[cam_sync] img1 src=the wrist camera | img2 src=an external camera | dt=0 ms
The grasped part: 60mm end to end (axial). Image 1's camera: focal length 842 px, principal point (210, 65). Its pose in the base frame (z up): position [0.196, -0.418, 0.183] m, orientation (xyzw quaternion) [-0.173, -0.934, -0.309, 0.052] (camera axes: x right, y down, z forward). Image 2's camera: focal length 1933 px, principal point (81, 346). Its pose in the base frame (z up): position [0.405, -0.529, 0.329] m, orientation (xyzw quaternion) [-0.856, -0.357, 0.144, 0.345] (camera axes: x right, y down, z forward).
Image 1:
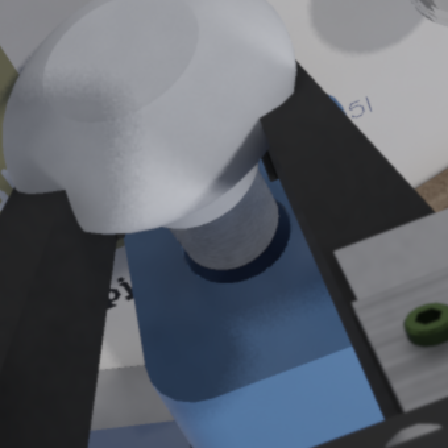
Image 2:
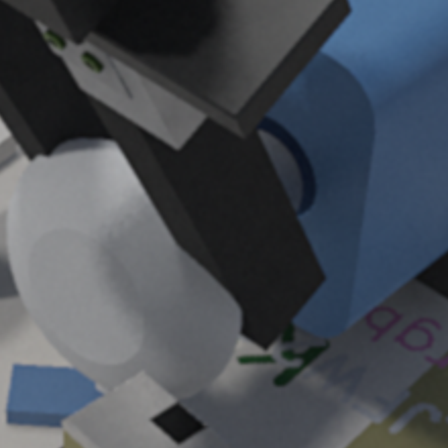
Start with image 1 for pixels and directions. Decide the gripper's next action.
Tilt the grasped part's back end 6° right and 7° farther from the camera, pivoting on its leading end. Then push it straight in.
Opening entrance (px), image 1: (235, 235)
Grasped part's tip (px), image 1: (230, 225)
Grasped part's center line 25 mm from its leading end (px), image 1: (190, 163)
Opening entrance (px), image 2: (270, 166)
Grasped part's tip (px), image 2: (260, 175)
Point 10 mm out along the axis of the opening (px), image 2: (239, 188)
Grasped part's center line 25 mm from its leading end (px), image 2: (191, 223)
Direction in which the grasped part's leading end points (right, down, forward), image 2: [0.64, -0.46, 0.62]
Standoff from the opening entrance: 3.4 mm
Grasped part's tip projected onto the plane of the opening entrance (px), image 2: (271, 168)
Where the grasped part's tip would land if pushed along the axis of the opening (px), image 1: (235, 234)
